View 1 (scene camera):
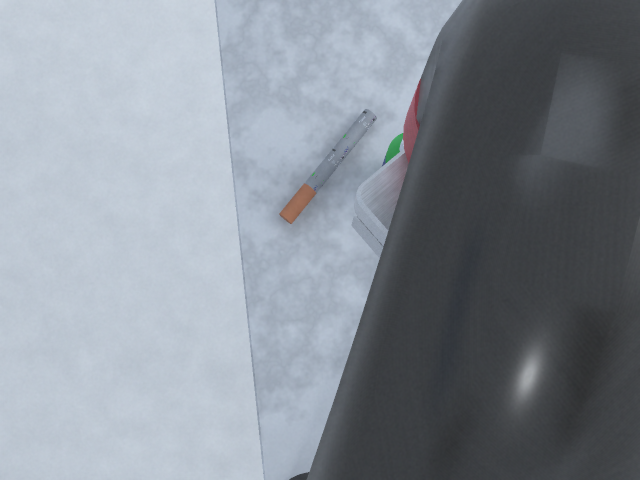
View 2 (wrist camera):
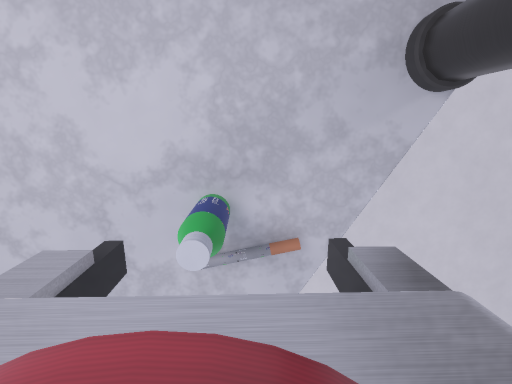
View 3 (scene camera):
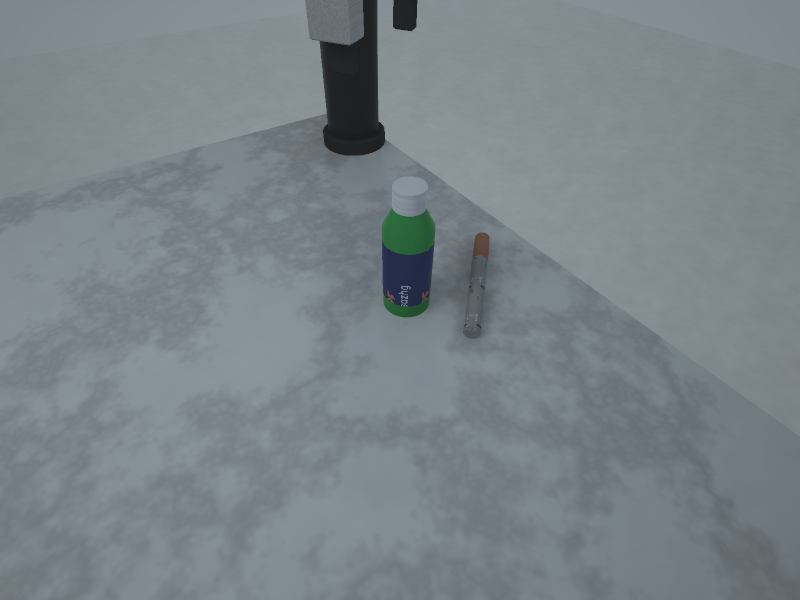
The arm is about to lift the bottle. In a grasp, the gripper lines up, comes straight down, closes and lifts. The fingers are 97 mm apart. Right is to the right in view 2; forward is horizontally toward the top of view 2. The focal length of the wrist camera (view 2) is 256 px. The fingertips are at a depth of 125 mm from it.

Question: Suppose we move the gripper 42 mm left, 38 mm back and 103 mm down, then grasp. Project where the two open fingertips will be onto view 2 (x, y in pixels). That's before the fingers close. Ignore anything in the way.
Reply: (136, 241) and (244, 240)

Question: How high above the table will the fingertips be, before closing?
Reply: 108 mm

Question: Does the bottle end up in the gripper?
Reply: Yes.

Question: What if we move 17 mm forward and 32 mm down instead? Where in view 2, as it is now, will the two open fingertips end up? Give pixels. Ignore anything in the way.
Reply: (149, 203) and (312, 201)

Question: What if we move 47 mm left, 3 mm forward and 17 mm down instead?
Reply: (51, 237) and (232, 235)
